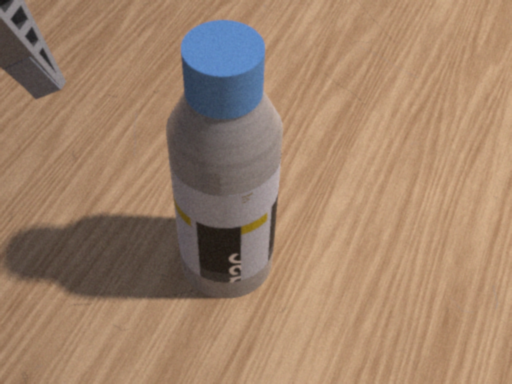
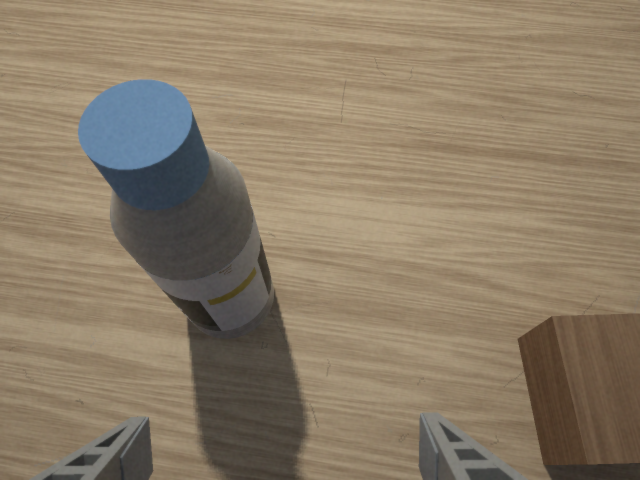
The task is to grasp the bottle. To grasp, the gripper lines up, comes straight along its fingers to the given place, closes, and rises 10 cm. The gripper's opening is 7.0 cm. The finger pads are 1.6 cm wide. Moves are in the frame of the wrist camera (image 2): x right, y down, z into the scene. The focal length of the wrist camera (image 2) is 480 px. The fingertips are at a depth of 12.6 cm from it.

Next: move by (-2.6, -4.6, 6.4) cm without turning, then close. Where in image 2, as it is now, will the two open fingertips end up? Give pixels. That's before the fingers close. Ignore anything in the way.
(142, 259) and (320, 257)

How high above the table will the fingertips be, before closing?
5.3 cm

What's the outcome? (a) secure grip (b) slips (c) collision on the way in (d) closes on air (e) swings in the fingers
a

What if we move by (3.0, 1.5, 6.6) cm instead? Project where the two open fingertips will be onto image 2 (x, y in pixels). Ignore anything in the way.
(284, 412) and (460, 409)

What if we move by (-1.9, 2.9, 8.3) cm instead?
(174, 429) and (335, 426)

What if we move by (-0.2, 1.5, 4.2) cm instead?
(189, 437) and (389, 434)
